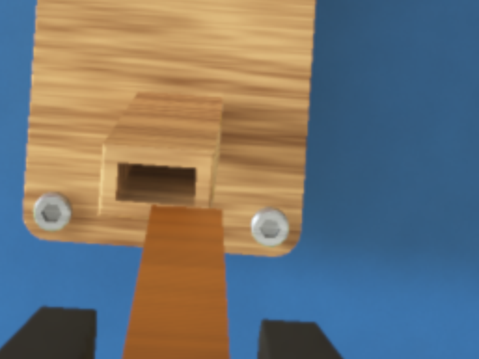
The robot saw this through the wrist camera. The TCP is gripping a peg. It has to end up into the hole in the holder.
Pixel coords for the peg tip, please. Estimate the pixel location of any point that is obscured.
x=185, y=221
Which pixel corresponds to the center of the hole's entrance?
x=156, y=184
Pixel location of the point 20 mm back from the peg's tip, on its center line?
x=181, y=282
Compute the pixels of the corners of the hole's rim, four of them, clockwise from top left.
x=117, y=162, x=197, y=167, x=194, y=206, x=115, y=201
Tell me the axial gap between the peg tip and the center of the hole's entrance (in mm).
2 mm
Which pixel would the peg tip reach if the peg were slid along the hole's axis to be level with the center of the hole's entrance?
x=186, y=217
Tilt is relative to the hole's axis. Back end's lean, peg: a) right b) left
a
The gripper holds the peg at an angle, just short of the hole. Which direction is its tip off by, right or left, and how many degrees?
Left, 3 degrees
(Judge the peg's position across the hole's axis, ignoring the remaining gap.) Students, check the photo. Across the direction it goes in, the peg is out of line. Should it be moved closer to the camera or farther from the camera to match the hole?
Closer
